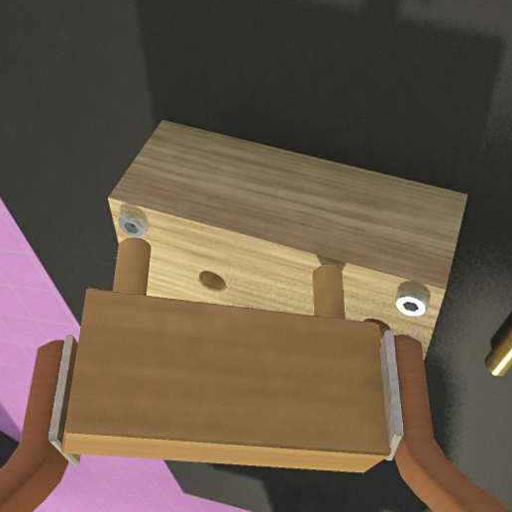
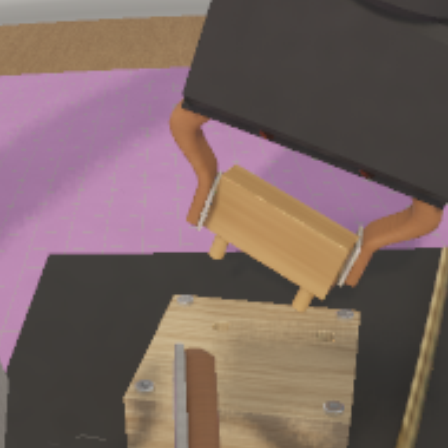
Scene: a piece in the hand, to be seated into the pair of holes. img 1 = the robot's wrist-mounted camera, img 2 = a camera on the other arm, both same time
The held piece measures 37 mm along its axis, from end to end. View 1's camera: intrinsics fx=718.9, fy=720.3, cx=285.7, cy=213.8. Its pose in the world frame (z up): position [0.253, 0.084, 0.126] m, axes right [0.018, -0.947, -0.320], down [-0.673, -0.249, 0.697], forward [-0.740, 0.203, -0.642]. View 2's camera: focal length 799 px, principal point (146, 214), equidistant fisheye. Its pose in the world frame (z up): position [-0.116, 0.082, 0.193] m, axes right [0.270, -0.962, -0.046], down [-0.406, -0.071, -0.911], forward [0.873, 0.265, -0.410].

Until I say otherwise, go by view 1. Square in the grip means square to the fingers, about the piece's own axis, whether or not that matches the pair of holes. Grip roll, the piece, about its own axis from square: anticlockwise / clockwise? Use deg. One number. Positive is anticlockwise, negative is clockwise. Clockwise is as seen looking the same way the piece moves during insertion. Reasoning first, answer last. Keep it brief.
Across its leading end, its midline runs from (119, 241) to (340, 272)
Square in the fingers, that would run from (121, 259) to (347, 256)
So it's rolled about 17° clockwise
Final answer: -17
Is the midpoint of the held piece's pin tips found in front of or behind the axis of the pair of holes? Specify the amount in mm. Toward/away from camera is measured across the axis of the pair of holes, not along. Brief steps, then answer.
View 1: leading end at (234, 257), pair of holes at (291, 304)
View 2: leading end at (256, 281), pair of holes at (273, 331)
Let g be the gap along the axis, d the offset away from view 1's camera, and s the offset to the right in view 1
s ≈ -14.5 mm
In view 1 it looks -4.1 mm out along the axis: 0.83 g + 0.55 d + 0.03 s = -4.1
In view 2 it looks 18.6 mm out along the axis: 0.84 g - 0.5 d - 0.19 s = 18.6
Solving: g = 7.8 mm, d = -18.5 mm
Final answer: 18.5 mm in front
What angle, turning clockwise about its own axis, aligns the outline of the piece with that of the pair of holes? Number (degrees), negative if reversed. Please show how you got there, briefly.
Across its leading end, its midline runs from (119, 241) to (340, 272)
Matched to the pair of holes, that would run from (121, 259) to (347, 256)
So it's rolled about 17° clockwise
Final answer: -17
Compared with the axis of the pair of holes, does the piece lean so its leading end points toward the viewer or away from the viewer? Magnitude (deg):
4° toward
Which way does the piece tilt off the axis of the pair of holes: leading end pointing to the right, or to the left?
Left
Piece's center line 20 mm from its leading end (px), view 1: (231, 356)
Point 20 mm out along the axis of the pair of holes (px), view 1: (260, 382)
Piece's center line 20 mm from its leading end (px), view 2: (274, 241)
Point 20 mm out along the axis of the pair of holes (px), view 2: (275, 282)
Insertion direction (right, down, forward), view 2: [0.05, 0.91, 0.41]
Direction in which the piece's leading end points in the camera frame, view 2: [-0.24, 0.76, 0.60]
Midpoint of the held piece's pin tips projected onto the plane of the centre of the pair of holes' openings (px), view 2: (256, 299)
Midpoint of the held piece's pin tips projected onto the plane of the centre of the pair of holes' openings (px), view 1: (249, 228)
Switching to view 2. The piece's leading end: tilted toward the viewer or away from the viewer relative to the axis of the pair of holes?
Away
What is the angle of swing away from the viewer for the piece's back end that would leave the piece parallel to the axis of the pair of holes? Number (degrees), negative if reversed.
12
